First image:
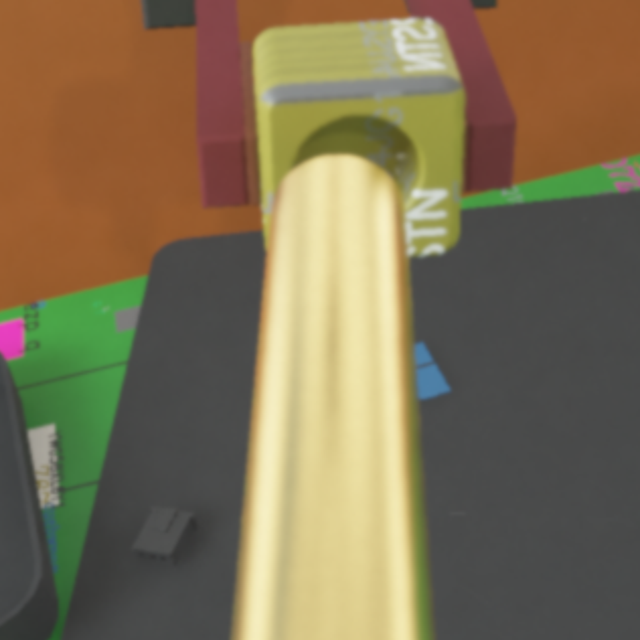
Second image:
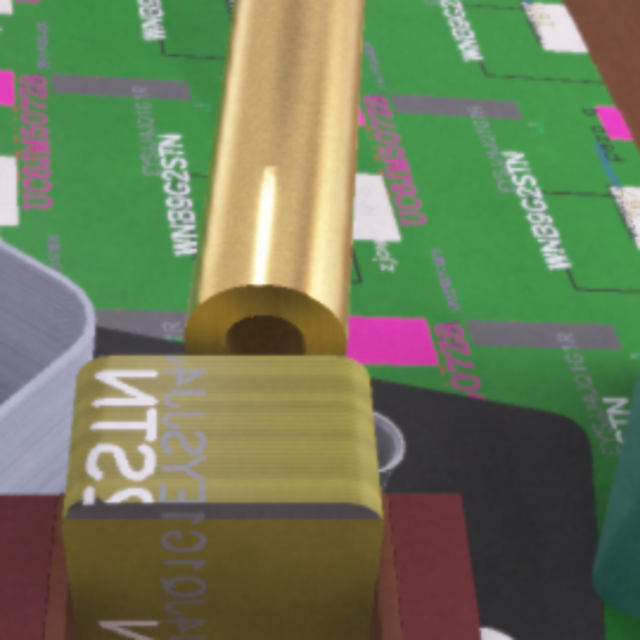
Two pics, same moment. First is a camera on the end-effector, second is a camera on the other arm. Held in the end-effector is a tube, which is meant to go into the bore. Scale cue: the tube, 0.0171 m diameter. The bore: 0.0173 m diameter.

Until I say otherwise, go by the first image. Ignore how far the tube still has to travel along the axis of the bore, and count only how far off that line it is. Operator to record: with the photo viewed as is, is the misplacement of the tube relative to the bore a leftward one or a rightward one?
Leftward
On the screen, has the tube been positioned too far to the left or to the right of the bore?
It has been positioned too far to the left.
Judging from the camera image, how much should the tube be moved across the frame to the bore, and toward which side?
3 mm toward the right
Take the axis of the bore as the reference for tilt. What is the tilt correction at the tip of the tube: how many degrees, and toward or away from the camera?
3° toward the camera
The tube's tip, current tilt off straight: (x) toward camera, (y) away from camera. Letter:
y
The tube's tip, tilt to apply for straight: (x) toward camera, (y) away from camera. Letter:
x
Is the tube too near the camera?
Yes
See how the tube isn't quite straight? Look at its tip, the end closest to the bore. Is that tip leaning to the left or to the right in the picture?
Right
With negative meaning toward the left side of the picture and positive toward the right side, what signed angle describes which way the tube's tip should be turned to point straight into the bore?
-5°
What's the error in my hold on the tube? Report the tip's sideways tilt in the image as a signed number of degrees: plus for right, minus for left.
5°
